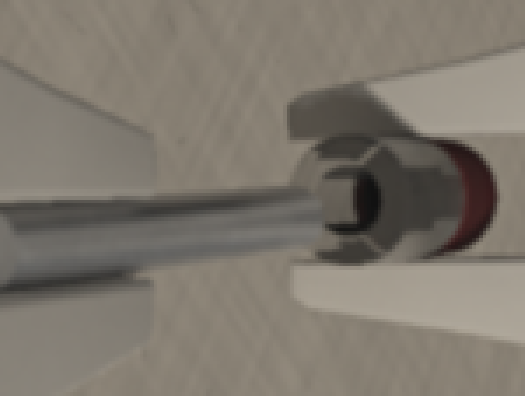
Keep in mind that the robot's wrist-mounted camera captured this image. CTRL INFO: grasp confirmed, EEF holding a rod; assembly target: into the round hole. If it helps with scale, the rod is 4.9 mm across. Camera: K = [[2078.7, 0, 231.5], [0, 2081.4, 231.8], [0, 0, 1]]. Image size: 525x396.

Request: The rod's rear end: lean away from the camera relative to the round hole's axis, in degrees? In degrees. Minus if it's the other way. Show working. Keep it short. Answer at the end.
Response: Tip at (293, 217)
30 mm back along its center line: (118, 236)
If it were straight, that would be at (122, 228)
The difference has a component of 4.4 px away from the camera
At about 14.79 px/mm, that's 4.4 / 14.79 = 0.3 mm
Its rear end leans asin(0.3 / 30) = 1° that way, so its tip points toward the camera
=> 1
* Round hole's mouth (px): (348, 200)
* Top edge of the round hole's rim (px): (346, 164)
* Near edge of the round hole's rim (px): (382, 199)
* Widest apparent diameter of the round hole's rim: 72 px
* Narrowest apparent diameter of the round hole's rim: 68 px
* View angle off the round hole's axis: 19 degrees
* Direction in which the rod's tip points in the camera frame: [0.38, -0.04, 0.92]
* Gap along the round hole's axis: 11.7 mm
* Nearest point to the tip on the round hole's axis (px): (297, 202)
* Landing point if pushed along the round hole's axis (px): (343, 214)
